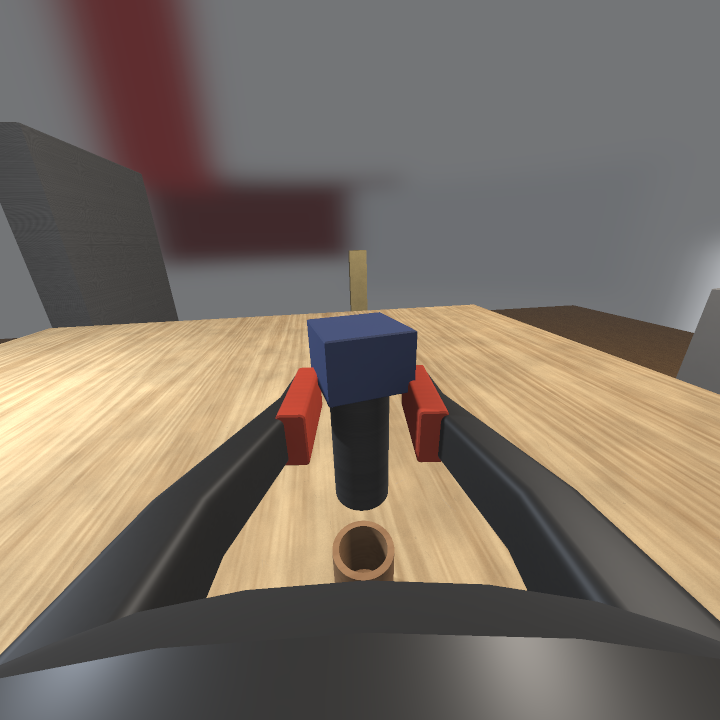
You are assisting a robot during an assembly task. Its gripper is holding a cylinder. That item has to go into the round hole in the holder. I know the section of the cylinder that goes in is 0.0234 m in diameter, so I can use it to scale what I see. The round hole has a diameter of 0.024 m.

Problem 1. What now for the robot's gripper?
It's lined up and straight, so slide it straight in.
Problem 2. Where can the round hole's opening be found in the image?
[363, 547]
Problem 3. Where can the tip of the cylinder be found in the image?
[362, 492]
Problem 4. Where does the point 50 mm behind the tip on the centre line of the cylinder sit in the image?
[359, 393]
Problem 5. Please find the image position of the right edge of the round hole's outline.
[387, 546]
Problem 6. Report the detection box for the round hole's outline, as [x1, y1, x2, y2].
[339, 526, 387, 572]
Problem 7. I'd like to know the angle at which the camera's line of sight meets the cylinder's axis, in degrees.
44°
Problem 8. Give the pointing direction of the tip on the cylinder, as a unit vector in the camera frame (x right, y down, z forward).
[0.02, 0.93, 0.37]
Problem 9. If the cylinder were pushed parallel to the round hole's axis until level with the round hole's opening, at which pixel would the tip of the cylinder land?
[363, 547]
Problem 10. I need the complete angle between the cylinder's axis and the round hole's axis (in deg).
0°
